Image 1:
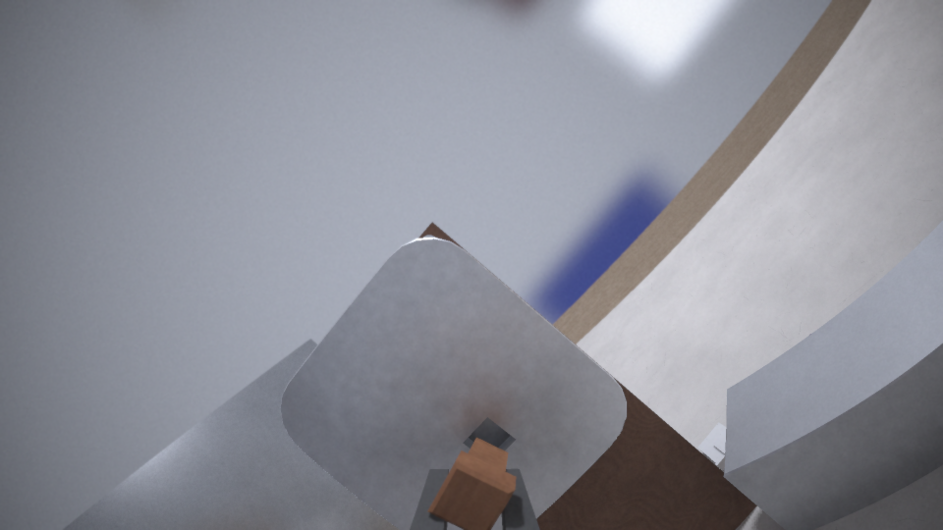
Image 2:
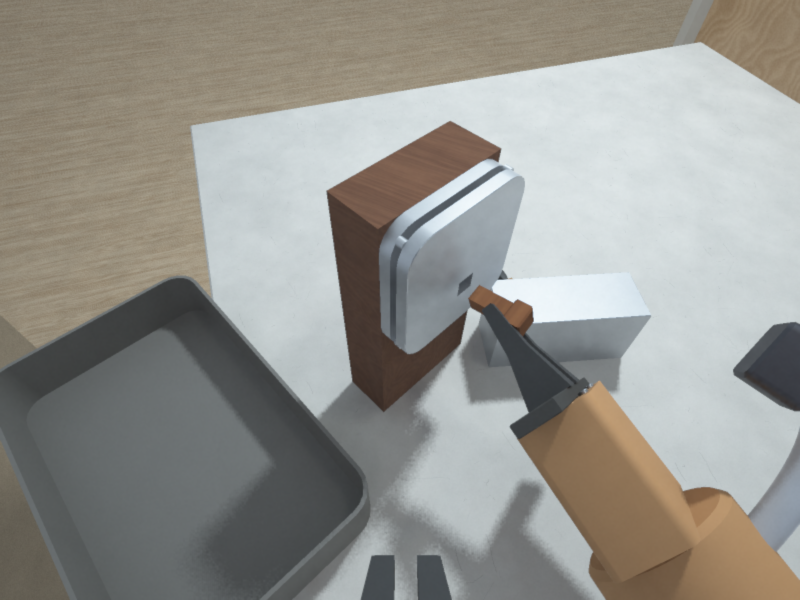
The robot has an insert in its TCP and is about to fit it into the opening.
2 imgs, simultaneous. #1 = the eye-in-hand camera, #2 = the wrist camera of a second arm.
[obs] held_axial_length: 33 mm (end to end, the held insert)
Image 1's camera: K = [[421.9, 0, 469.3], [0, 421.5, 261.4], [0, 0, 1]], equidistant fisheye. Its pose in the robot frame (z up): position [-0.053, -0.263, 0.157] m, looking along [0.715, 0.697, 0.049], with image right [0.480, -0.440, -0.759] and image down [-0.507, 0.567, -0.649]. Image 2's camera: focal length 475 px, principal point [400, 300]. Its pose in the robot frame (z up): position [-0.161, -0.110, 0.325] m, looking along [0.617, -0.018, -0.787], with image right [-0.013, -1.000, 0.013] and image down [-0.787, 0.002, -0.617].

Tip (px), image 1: [484, 459]
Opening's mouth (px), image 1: [489, 441]
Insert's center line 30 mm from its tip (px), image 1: [471, 499]
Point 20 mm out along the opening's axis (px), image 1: [489, 470]
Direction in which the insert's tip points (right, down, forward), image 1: [0.13, 0.16, 0.98]
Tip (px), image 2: [474, 296]
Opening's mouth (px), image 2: [465, 284]
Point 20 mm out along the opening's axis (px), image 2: [493, 305]
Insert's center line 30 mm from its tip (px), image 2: [522, 322]
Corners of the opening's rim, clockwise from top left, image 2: [459, 283], [473, 272], [470, 285], [457, 296]
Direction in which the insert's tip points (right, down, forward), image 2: [-0.73, -0.44, 0.53]
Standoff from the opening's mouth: 9.2 mm
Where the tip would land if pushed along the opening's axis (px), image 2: [462, 287]
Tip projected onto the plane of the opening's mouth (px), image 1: [484, 447]

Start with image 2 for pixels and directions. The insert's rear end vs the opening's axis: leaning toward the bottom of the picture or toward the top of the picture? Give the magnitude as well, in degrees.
Up, 7 deg

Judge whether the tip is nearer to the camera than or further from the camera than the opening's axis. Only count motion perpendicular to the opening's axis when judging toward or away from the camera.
Nearer

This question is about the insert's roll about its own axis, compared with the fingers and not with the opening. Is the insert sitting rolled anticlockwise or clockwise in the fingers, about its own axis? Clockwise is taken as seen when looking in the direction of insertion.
Clockwise

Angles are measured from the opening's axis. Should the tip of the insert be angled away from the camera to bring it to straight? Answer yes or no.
no

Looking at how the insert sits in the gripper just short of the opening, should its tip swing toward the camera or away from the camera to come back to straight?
Its tip should swing 6° toward the camera.

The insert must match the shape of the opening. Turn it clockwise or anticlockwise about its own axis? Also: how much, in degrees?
Clockwise, 15 deg

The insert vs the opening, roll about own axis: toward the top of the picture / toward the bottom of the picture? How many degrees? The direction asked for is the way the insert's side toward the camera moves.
Down, 15 deg

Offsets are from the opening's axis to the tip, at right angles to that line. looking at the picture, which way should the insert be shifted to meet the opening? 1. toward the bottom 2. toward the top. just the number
2
